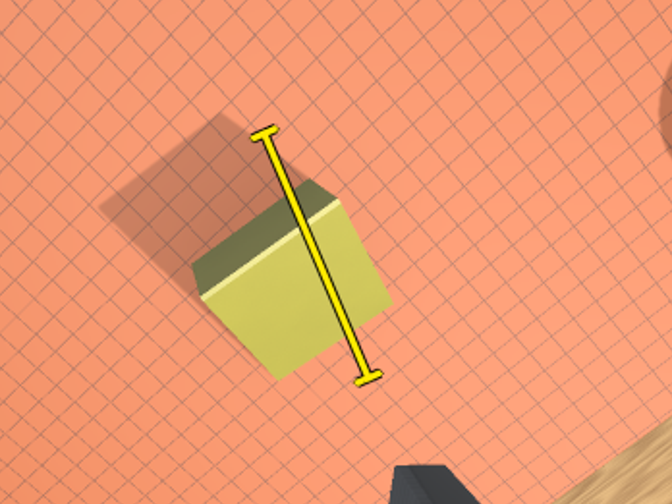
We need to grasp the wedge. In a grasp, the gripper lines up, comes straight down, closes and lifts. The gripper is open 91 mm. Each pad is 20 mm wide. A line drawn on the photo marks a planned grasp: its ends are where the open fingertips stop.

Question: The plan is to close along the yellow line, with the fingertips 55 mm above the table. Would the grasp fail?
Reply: Yes.
